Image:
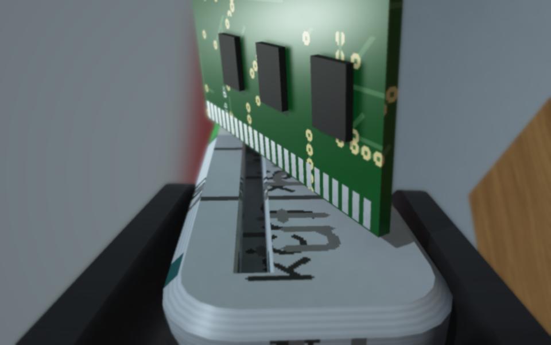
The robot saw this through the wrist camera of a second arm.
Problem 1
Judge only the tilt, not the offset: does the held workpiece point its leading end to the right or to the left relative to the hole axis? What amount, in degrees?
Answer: 4.1 degrees right
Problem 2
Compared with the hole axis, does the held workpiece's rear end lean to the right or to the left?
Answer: Left
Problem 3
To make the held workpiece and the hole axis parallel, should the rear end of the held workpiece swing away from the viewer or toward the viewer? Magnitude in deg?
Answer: 3.6 degrees away
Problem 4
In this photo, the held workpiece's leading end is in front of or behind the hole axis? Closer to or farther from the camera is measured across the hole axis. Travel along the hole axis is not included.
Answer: In front
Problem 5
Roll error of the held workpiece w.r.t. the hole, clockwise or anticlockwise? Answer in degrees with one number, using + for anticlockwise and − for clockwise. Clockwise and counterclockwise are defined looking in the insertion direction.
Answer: 25.4
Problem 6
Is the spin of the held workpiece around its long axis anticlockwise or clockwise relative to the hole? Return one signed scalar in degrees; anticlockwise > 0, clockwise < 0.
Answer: 25.4
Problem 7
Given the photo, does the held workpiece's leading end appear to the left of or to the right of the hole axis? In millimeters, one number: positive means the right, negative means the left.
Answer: 2.8
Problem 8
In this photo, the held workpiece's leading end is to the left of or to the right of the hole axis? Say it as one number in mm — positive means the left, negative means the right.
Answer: -2.8
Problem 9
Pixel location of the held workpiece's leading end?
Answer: [270, 158]
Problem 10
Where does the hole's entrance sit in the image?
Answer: [253, 173]
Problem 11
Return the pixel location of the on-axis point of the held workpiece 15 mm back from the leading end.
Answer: [263, 63]
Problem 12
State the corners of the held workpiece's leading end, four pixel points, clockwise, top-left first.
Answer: [208, 118], [215, 117], [385, 231], [374, 236]
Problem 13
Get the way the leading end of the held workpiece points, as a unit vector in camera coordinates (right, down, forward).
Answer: [0.06, 0.90, 0.42]
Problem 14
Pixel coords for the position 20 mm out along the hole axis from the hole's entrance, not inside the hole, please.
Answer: [251, 47]
